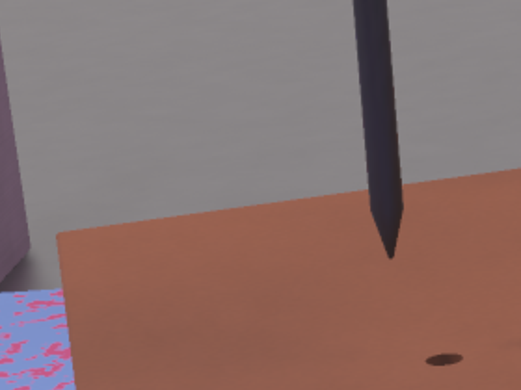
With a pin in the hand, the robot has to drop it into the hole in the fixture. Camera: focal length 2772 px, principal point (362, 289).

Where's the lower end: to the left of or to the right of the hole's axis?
left

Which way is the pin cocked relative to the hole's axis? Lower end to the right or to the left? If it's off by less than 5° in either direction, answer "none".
none

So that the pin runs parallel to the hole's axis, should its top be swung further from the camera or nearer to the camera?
nearer

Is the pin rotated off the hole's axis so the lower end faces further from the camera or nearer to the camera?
nearer

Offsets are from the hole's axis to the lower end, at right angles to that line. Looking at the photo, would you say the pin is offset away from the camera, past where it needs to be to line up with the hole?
Yes

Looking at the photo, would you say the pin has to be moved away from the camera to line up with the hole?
No
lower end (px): (391, 258)
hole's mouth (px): (444, 359)
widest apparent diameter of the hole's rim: 39 px
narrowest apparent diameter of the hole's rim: 12 px
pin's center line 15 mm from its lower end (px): (378, 102)
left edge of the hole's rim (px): (425, 361)
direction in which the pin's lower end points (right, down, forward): [0.08, 0.97, 0.22]
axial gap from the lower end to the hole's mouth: 9.5 mm
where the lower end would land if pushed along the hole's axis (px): (401, 353)
